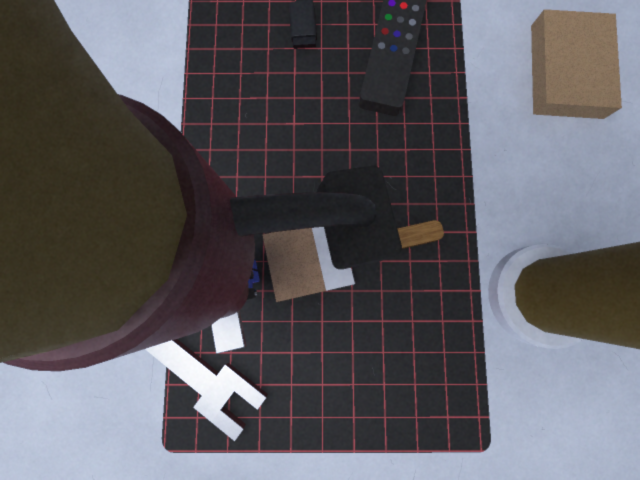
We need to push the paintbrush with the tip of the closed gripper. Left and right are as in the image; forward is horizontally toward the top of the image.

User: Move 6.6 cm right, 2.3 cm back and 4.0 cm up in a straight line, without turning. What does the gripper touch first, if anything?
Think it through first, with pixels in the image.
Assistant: Path of the gripper's tip: [248, 272] to [321, 299]
Height above the table: 0.6 cm to 4.6 cm
Nothing is in the way.
Answer: Nothing
